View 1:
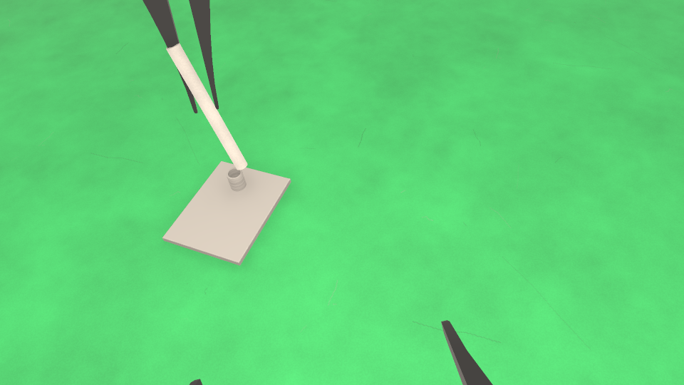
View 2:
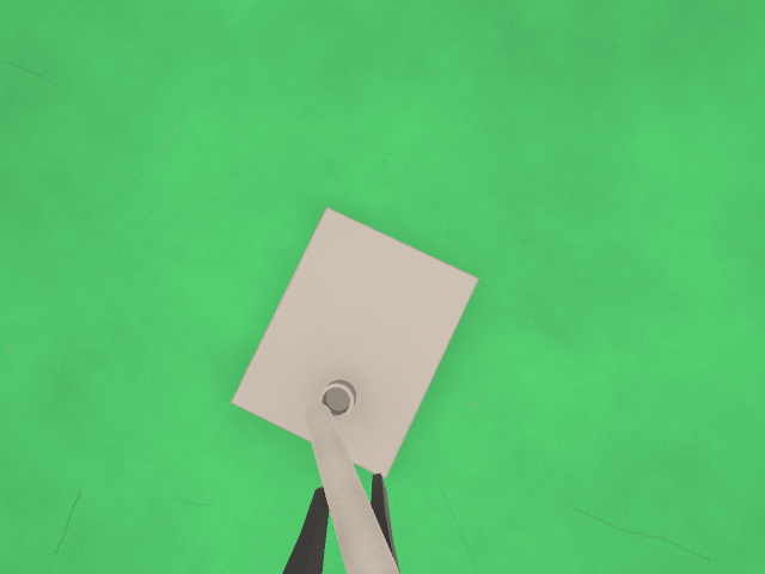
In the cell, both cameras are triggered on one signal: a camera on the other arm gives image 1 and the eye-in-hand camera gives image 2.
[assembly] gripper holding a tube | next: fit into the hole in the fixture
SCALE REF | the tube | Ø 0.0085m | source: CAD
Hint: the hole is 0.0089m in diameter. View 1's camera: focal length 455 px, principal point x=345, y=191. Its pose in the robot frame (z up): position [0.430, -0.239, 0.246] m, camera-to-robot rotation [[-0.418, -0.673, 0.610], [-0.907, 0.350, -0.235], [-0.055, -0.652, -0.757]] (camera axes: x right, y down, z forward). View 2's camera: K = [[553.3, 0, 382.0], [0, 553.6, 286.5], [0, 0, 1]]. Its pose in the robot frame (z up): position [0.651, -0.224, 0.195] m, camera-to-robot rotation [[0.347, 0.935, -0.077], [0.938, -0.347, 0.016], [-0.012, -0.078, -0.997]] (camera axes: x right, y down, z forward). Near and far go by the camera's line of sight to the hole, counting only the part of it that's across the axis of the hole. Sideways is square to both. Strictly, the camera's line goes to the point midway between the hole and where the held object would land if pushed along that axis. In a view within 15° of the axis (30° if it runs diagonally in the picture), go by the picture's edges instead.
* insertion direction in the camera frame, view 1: [0.05, 0.65, 0.76]
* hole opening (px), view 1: x=234, y=173
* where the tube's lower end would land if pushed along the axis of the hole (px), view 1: x=242, y=167

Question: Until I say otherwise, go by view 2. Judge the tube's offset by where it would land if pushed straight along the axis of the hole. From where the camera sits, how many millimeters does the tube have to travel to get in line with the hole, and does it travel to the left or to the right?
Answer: 5 mm, to the right

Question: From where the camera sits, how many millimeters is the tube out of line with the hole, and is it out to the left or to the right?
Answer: 5 mm, to the left
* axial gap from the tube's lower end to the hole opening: 0.1 cm
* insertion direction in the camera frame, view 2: [0.01, 0.08, 1.00]

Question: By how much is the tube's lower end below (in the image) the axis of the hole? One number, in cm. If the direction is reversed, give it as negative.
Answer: 0.5

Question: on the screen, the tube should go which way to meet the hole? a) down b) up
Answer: b
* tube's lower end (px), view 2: x=318, y=416
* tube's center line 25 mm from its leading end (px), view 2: x=329, y=447
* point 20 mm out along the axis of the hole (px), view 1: x=227, y=152
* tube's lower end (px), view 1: x=241, y=166
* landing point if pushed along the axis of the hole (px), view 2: x=318, y=415
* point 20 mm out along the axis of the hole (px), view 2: x=329, y=410
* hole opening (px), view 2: x=336, y=401

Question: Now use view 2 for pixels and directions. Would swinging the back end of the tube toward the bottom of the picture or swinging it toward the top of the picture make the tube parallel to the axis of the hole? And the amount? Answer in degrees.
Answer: 10° up

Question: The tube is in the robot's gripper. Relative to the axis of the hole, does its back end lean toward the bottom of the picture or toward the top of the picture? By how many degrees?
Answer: 10° down

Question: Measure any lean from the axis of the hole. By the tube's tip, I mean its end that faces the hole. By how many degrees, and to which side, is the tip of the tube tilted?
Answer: 14° to the left

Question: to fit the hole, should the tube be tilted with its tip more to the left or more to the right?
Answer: right
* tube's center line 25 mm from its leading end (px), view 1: x=225, y=137
